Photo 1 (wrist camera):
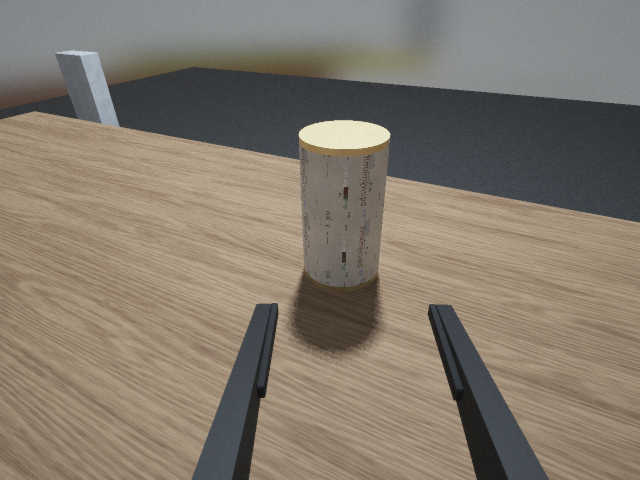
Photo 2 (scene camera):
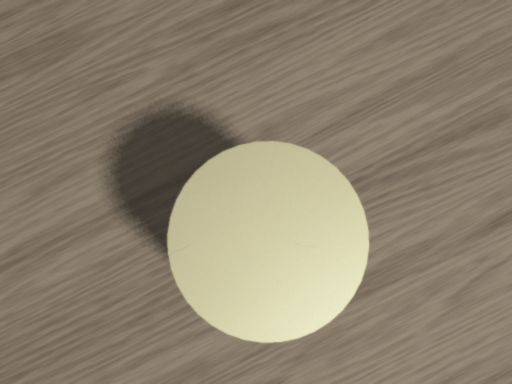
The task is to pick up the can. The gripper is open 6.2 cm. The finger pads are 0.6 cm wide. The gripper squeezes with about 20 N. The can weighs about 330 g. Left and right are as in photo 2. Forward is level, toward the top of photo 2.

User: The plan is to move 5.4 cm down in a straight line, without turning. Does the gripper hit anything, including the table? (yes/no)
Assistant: no
